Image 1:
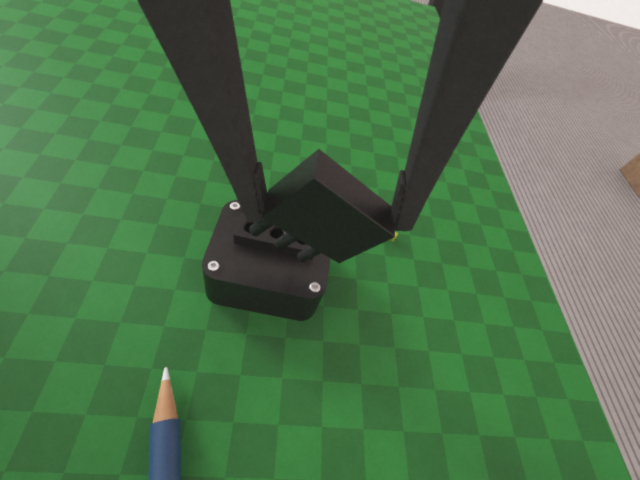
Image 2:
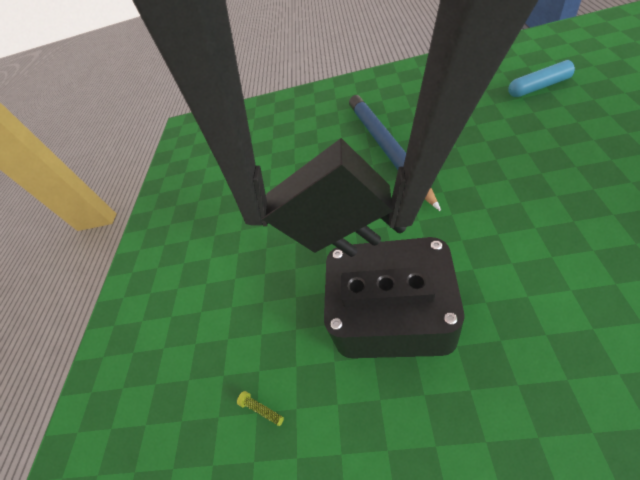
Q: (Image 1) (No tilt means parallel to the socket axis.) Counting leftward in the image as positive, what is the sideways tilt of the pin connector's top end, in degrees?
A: -30°

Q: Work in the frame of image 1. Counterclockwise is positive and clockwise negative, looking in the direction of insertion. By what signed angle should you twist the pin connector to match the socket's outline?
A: -2°

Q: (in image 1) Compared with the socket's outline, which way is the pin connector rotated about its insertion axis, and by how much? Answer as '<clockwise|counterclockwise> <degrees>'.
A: counterclockwise 2

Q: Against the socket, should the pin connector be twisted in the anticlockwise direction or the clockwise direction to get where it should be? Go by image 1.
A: clockwise

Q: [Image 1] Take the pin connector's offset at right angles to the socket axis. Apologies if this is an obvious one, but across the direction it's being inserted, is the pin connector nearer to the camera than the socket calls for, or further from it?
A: nearer

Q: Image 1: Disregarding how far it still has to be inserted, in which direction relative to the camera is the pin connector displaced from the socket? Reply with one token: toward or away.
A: toward

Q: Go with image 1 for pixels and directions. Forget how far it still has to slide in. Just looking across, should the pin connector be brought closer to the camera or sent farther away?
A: farther away
